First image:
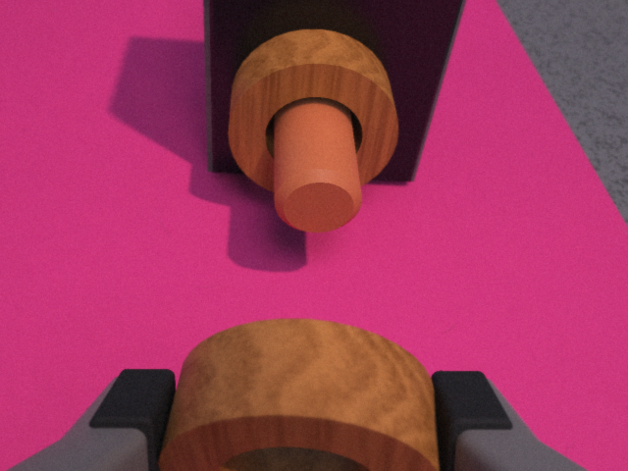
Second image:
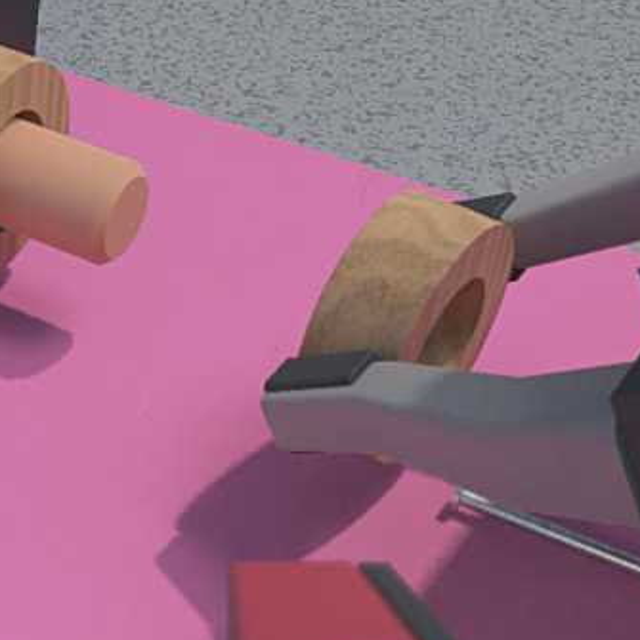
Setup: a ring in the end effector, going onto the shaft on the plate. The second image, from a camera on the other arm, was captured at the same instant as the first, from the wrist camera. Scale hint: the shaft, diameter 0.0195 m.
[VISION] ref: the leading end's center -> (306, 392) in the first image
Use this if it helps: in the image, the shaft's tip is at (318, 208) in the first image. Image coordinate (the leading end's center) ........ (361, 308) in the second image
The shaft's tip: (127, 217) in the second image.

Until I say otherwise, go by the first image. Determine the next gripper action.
Tilt the ring's tail end 6 degrees right, pivoting on its leading end. Move the ring 4.3 mm right and 3.3 mm away from the camera. Then guide it straight on.
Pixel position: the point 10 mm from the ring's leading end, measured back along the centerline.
(301, 449)
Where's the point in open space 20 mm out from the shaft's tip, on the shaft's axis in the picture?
(323, 279)
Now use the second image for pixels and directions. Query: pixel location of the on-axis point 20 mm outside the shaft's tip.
(227, 255)
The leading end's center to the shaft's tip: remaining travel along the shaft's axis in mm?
46.6 mm
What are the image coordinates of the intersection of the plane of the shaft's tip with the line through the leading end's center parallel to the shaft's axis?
(116, 215)
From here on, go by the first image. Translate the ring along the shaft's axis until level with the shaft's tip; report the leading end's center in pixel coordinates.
(298, 198)
